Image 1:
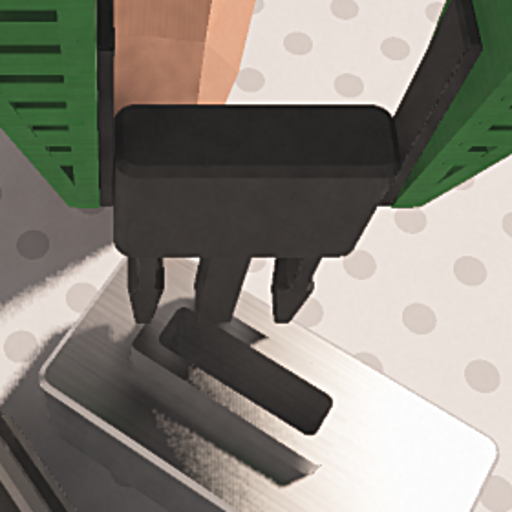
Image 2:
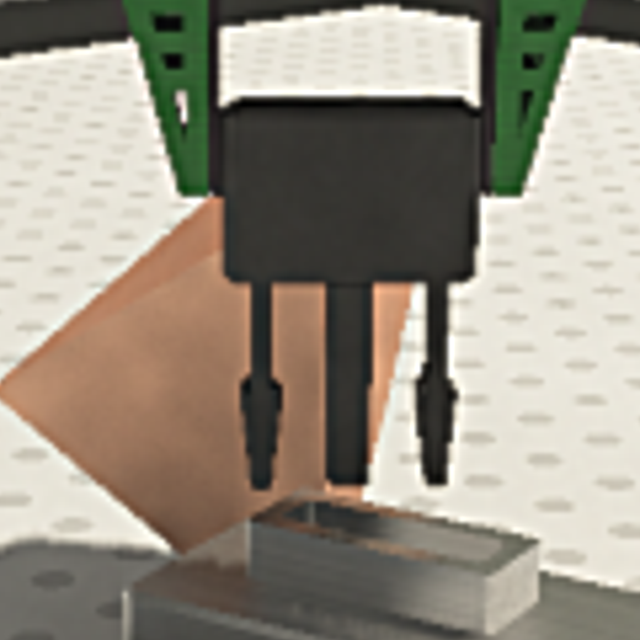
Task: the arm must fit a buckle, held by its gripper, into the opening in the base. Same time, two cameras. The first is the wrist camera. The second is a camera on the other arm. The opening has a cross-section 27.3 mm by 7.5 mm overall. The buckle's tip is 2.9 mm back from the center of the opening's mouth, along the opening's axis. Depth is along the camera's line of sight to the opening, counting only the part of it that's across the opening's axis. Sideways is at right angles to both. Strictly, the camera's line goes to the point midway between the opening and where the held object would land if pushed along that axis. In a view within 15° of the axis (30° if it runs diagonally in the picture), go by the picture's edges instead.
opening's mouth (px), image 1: (244, 369)
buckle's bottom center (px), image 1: (211, 304)
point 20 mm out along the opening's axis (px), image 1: (265, 321)
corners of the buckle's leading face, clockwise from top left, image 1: (134, 285), (287, 285), (291, 323), (134, 323)
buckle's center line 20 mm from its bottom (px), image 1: (227, 246)
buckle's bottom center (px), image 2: (347, 479)
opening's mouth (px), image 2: (392, 529)
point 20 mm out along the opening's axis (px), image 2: (395, 366)
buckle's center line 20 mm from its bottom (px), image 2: (348, 319)
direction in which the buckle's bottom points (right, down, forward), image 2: [-0.01, 0.98, 0.21]
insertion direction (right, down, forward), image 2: [-0.01, 0.98, 0.21]
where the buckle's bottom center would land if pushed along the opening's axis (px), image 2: (347, 501)
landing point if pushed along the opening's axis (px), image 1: (209, 311)

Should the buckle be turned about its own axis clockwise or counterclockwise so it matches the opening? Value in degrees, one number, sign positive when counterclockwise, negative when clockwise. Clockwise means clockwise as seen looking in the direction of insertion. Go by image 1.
-34.1

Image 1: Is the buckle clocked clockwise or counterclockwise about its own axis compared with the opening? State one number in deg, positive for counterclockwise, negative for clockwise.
34.1

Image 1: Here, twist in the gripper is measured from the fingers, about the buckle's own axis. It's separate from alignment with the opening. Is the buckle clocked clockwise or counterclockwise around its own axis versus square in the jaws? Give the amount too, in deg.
0.0°

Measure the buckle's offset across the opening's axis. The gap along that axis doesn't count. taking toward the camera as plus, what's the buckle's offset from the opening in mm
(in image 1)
-7.1 mm

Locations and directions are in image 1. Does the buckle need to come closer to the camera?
Yes.
